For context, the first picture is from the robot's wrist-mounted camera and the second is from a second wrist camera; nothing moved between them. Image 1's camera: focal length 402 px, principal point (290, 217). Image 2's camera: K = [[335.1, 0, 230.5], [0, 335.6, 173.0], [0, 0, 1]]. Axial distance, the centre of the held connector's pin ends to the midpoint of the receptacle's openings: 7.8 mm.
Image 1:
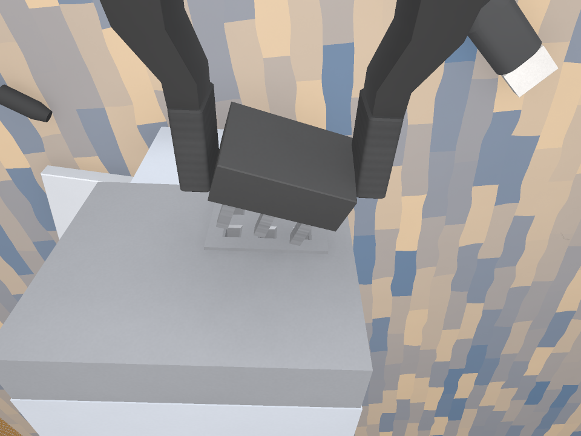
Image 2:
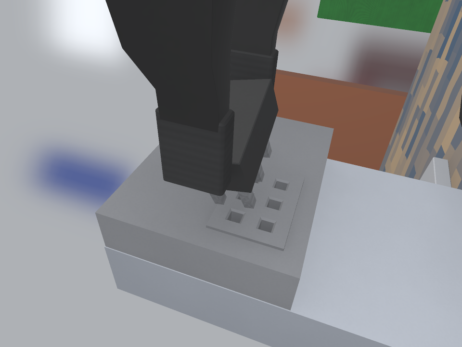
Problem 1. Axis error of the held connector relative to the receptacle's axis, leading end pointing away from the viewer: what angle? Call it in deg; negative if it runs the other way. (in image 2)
13.5
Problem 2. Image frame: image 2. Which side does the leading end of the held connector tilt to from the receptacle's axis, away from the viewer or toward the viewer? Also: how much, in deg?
13.5 deg away
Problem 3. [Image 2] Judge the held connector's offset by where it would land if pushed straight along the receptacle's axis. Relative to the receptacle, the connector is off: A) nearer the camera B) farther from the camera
B
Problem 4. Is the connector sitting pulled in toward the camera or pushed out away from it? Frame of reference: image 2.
Pushed out away from the camera, 3.6 mm.
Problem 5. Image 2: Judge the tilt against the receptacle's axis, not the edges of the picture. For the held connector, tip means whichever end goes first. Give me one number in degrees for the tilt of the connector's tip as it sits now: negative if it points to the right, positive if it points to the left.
-16.6°
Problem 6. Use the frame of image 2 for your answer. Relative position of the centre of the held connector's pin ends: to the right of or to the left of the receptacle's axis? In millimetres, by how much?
6.9 mm left
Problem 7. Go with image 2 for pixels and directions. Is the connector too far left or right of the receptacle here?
left
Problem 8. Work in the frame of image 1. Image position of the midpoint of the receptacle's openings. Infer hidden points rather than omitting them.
(268, 220)
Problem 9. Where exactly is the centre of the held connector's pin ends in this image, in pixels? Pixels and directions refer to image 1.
(261, 217)
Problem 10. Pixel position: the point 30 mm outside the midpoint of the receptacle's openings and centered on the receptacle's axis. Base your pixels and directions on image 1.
(268, 146)
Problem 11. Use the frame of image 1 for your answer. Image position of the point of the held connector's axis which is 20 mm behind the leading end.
(279, 178)
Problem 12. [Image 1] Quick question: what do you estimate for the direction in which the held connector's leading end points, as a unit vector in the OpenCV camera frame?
[-0.32, 0.56, 0.76]
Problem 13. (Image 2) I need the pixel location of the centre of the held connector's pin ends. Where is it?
(244, 176)
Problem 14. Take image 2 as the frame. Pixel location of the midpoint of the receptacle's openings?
(259, 199)
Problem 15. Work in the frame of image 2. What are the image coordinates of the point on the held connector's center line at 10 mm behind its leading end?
(237, 160)
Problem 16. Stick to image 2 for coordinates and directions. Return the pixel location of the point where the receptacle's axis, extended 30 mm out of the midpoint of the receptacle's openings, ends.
(268, 135)
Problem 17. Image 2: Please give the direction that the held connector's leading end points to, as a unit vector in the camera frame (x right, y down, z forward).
[0.27, 0.61, 0.75]
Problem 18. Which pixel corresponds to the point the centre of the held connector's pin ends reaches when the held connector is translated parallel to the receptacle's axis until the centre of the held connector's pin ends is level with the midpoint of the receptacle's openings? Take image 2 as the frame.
(243, 191)
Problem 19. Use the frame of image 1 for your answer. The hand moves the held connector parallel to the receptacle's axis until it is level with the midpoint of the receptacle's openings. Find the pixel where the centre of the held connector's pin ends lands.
(261, 234)
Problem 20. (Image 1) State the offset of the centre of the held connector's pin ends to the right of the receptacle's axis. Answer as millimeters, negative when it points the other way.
-2.4
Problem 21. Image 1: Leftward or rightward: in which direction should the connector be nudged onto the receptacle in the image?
Rightward
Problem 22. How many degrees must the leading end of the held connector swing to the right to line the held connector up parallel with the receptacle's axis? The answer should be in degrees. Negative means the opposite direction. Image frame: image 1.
15.5
